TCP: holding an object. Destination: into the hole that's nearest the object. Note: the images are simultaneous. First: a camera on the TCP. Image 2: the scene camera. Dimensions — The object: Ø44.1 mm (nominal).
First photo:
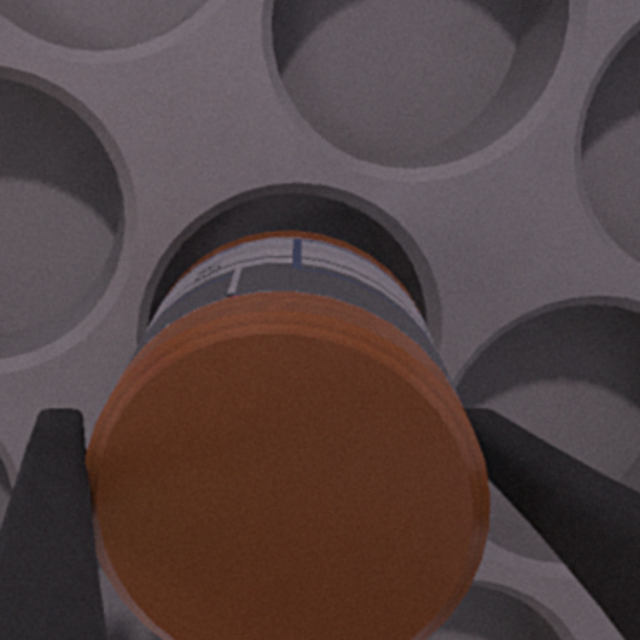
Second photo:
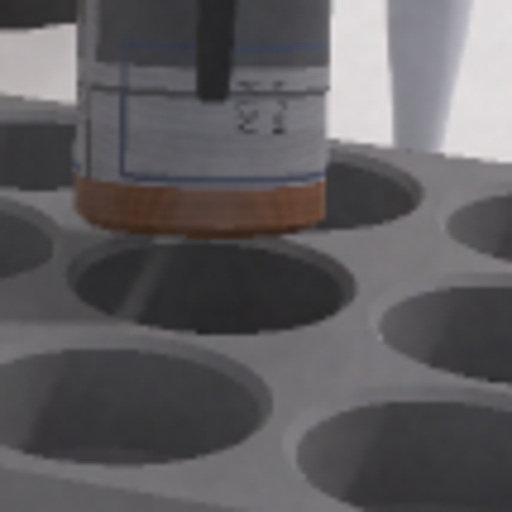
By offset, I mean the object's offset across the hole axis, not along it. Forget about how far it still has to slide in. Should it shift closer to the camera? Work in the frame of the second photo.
Yes
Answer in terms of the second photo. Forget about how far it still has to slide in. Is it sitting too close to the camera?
No
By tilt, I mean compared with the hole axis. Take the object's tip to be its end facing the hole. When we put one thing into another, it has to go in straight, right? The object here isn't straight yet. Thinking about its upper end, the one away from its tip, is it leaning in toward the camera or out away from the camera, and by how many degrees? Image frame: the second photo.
Out away from the camera, 13 degrees.
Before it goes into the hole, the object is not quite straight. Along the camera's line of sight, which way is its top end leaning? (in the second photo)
Away from the camera
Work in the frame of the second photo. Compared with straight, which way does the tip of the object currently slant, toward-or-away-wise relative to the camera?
Toward the camera
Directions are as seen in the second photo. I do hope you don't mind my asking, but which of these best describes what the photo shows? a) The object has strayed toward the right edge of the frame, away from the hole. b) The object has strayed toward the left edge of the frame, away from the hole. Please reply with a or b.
b
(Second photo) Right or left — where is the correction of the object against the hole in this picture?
Right
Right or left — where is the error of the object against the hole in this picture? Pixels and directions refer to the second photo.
Left
